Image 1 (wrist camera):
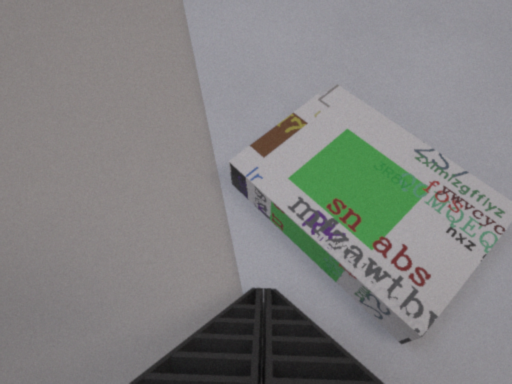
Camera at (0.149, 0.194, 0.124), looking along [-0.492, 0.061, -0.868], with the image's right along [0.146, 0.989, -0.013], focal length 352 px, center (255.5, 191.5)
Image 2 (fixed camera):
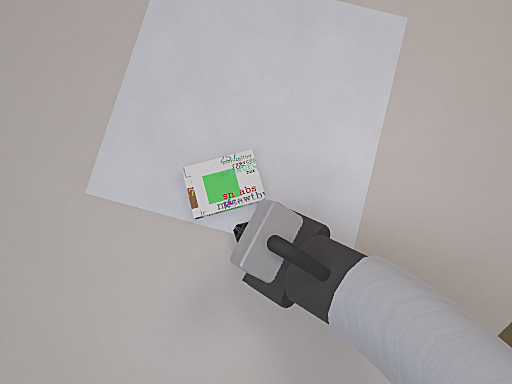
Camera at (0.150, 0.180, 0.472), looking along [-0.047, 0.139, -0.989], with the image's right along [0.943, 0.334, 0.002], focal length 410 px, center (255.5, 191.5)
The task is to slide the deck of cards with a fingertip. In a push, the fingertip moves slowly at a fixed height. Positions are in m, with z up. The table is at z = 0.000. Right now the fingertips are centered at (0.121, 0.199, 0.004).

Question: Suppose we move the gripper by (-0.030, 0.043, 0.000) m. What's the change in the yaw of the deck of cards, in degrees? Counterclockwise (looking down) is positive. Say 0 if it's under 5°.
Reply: 0
